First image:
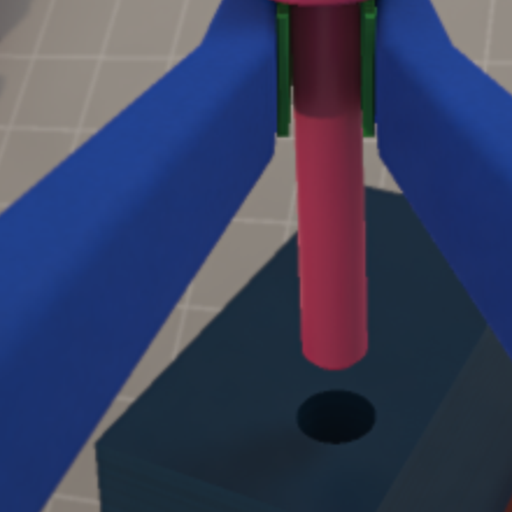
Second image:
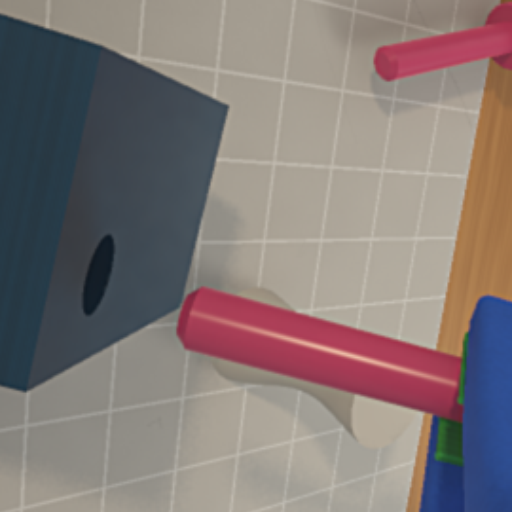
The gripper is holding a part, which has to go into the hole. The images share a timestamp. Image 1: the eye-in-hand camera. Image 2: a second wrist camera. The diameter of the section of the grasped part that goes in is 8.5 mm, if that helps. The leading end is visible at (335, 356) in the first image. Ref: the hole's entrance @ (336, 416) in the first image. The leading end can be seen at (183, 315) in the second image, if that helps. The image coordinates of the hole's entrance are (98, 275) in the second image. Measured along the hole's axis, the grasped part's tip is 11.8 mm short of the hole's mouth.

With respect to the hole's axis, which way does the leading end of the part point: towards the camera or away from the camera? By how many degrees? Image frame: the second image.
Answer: 0°
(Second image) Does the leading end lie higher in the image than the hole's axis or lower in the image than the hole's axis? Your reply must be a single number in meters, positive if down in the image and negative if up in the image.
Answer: 0.0021
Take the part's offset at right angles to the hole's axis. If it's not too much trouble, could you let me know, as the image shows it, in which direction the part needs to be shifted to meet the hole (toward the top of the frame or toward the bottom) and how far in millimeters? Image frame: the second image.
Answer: Toward the top of the frame, 2.1 mm
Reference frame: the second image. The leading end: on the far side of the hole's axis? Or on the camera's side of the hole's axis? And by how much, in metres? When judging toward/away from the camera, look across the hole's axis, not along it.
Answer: 0.0026 m to the camera's side
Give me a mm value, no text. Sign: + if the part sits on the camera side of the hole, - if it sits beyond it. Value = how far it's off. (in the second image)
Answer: 2.6
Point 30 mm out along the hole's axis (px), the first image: (330, 219)
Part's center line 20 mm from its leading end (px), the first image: (331, 219)
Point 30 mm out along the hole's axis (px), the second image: (327, 337)
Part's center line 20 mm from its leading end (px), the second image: (336, 356)
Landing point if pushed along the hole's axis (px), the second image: (88, 289)
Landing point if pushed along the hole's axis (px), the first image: (337, 432)
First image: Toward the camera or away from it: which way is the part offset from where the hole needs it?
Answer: Toward
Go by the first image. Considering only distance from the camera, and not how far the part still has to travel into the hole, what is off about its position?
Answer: It is too close to the camera
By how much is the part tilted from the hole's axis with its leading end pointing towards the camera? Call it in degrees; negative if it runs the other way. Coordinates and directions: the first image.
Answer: 0
